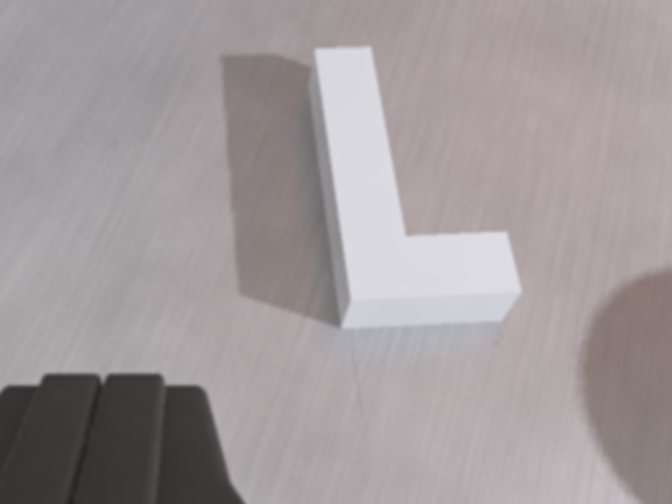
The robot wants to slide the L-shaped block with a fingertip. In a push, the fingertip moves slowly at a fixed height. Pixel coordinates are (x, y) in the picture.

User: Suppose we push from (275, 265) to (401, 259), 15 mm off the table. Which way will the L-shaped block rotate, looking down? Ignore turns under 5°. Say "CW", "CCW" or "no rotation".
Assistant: CCW
